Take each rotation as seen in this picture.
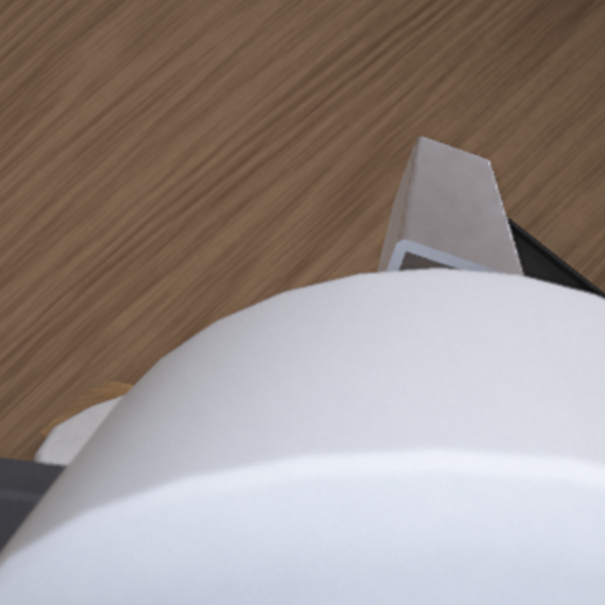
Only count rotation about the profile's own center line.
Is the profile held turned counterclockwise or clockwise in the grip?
clockwise
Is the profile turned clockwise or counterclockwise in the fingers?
clockwise
